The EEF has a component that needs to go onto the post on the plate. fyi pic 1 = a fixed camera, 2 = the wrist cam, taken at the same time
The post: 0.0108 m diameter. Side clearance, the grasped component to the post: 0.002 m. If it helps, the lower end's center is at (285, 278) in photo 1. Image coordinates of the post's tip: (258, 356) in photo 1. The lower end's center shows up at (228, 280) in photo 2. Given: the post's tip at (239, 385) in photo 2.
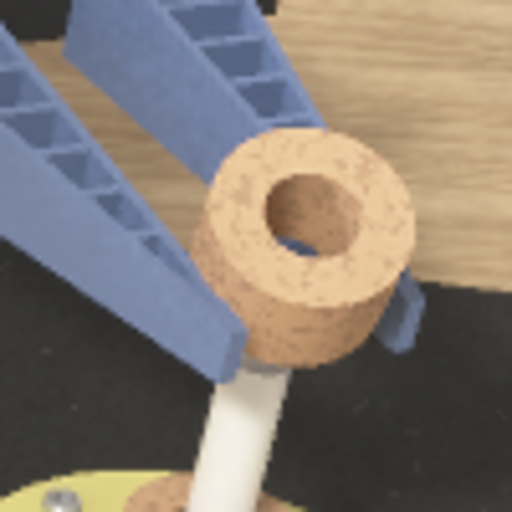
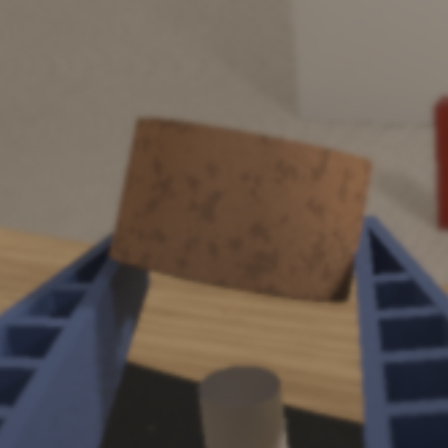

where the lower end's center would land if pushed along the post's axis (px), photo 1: (265, 361)
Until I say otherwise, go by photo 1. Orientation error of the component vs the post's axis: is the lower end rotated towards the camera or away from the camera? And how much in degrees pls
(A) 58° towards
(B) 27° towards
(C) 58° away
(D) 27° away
D
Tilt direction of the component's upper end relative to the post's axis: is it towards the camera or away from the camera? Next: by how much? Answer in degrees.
towards, 27°
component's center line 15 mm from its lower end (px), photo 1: (307, 227)
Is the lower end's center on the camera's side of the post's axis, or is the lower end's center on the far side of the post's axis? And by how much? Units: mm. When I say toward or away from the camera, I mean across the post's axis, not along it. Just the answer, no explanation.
camera's side, 1.1 mm
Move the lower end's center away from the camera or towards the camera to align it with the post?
away
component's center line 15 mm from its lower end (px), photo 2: (249, 167)
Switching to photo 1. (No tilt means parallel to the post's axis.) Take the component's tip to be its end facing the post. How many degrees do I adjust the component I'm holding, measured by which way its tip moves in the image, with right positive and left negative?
5°
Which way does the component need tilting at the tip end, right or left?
Right
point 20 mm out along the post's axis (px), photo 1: (286, 246)
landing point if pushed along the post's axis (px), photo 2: (239, 379)
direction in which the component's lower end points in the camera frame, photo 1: [-0.12, 0.41, 0.91]
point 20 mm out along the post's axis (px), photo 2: (225, 251)
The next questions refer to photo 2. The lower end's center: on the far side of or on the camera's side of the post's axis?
far side
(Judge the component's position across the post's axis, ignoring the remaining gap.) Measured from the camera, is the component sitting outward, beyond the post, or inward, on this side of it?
Outward
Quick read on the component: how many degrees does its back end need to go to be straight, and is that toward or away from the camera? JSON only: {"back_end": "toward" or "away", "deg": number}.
{"back_end": "toward", "deg": 23}
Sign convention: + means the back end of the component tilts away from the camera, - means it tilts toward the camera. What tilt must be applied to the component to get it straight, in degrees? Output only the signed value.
-23
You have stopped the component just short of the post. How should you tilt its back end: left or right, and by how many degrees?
Left, 16°
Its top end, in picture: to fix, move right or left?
left
